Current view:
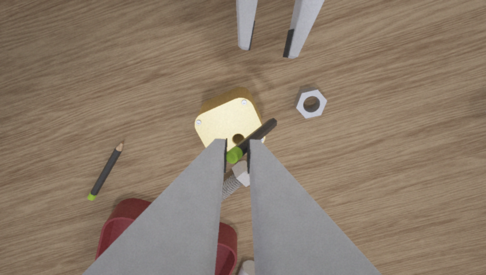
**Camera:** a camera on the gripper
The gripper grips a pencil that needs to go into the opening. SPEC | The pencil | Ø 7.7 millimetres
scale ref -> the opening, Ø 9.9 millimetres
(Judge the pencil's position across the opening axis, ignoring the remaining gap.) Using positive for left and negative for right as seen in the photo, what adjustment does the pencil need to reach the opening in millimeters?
+35.6 mm
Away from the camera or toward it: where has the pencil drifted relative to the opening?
Toward it
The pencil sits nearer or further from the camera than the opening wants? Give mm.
Nearer, 14.6 mm.
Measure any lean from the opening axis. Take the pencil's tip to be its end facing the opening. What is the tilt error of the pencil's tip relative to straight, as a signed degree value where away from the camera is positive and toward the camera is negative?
+7.8°
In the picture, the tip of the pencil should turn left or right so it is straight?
left
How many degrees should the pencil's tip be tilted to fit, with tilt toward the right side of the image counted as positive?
-23.9°
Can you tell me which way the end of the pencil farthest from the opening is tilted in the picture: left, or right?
Left
